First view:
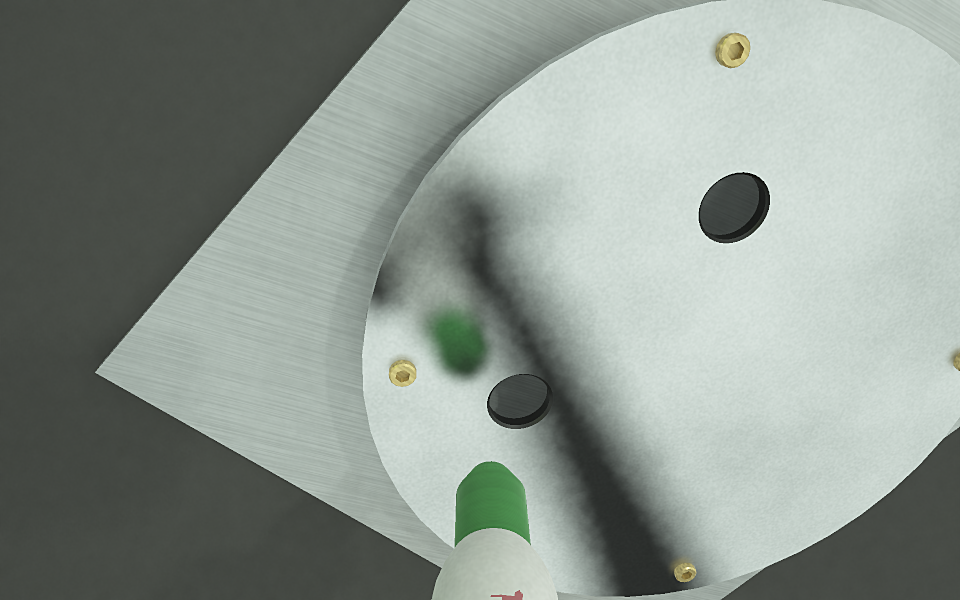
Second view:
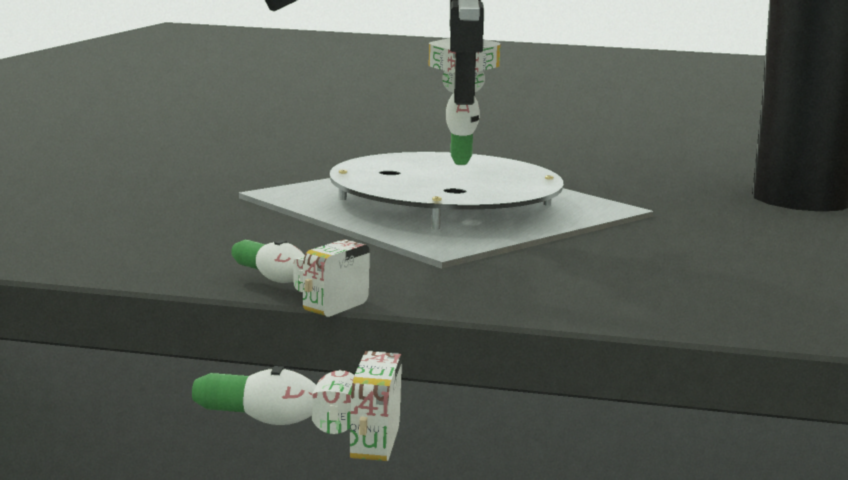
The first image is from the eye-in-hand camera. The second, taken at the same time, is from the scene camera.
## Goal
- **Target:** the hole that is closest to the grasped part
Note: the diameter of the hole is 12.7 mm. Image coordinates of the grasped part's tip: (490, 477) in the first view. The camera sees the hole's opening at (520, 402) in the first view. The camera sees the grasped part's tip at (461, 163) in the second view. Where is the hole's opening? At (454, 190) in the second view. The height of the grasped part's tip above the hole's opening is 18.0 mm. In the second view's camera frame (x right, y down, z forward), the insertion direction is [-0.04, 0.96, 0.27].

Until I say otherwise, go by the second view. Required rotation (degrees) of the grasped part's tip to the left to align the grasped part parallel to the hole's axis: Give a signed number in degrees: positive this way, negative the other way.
1
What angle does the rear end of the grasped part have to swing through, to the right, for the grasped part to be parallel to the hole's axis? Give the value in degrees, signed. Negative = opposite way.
1
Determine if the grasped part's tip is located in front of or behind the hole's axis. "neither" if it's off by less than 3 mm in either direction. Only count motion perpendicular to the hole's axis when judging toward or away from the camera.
In front
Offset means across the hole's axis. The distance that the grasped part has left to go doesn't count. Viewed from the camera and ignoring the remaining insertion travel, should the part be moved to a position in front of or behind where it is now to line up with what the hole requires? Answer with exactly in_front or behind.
behind
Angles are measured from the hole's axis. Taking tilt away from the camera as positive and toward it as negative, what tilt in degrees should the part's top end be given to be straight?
+7°
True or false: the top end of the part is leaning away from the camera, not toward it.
False
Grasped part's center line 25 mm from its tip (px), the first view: (494, 593)
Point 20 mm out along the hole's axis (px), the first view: (541, 468)
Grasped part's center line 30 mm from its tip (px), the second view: (462, 111)
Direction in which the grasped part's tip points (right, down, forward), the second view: [-0.02, 0.92, 0.39]
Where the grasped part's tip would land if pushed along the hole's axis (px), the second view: (459, 194)
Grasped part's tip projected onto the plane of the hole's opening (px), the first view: (477, 416)
